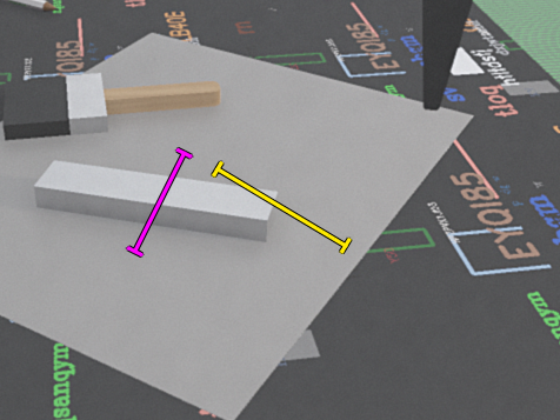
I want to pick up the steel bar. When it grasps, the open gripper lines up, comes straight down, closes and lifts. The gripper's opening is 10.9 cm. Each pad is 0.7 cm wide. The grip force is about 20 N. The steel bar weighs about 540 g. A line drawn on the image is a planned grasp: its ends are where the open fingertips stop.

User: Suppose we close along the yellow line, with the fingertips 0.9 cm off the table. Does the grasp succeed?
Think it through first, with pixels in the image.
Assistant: Open fingertips: [217, 169] and [345, 245]
Way in: clear.
The fingers overlap it by 0.7 cm from their tips.
They meet a corner or a slope.
That's too steep for friction to hold.
Answer: No.
